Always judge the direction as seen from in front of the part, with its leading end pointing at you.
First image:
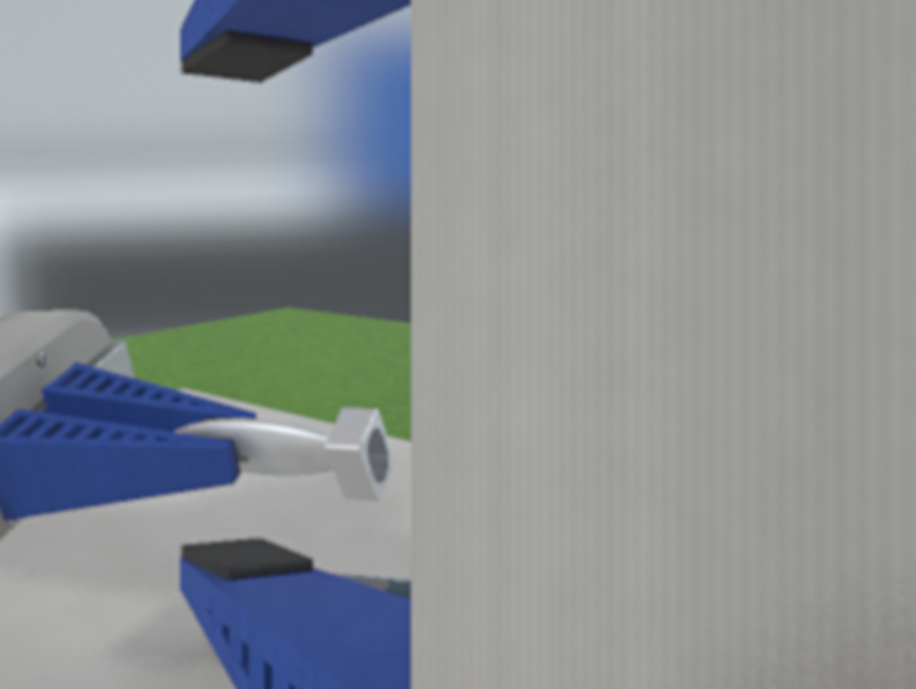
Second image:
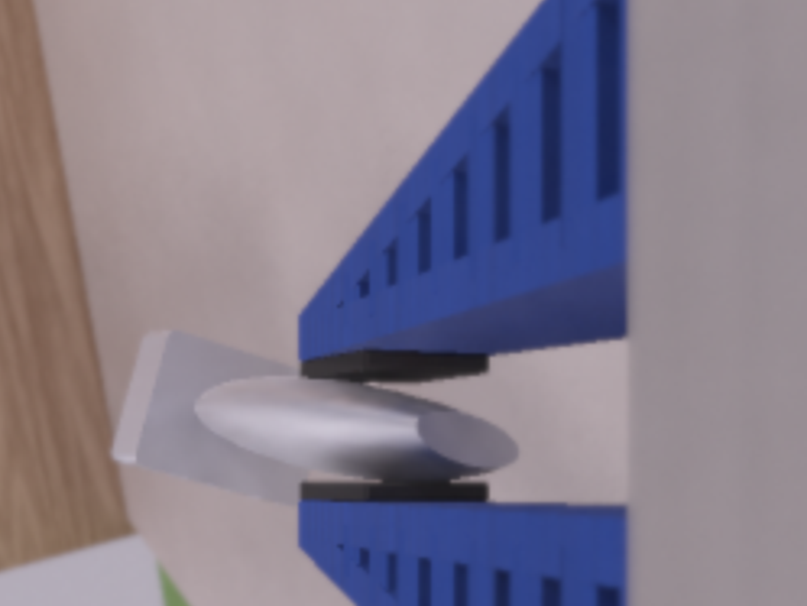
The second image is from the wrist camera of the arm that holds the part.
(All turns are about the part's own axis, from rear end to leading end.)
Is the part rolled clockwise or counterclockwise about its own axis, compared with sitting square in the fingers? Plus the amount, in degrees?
15 deg counterclockwise
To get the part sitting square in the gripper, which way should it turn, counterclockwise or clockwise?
Clockwise
